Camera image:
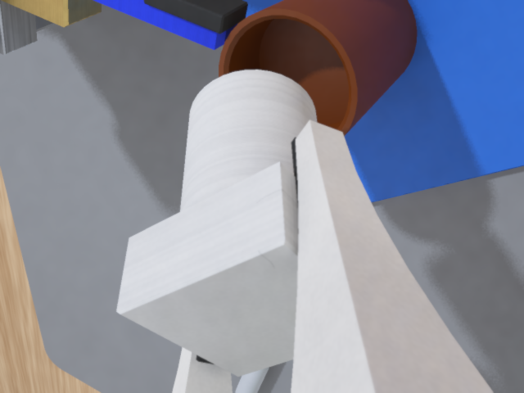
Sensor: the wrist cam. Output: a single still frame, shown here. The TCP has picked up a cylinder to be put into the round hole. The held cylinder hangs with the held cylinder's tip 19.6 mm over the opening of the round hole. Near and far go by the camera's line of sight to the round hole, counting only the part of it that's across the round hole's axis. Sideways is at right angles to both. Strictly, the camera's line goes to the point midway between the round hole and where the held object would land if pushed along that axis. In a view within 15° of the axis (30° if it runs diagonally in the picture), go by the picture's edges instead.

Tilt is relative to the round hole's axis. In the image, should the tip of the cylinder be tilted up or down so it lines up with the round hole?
down
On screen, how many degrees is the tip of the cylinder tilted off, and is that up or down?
32°, up
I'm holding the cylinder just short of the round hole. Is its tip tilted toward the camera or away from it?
Away from the camera.
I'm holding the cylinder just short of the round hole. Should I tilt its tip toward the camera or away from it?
Toward the camera.
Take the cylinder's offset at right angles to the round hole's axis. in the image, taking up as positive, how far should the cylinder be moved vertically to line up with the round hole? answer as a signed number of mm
+2.3 mm
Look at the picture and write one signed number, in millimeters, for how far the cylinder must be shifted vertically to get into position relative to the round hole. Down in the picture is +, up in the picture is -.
-2.3 mm
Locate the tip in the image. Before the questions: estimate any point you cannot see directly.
(253, 122)
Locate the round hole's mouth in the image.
(283, 88)
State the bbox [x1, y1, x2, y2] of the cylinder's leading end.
[189, 69, 315, 166]
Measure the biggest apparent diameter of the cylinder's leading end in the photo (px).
127 px
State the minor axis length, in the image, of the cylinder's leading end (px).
96 px
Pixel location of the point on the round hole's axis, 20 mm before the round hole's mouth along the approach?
(247, 114)
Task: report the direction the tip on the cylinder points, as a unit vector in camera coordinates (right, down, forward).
[-0.02, -0.75, 0.66]
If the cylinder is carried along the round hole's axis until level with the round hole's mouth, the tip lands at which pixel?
(287, 96)
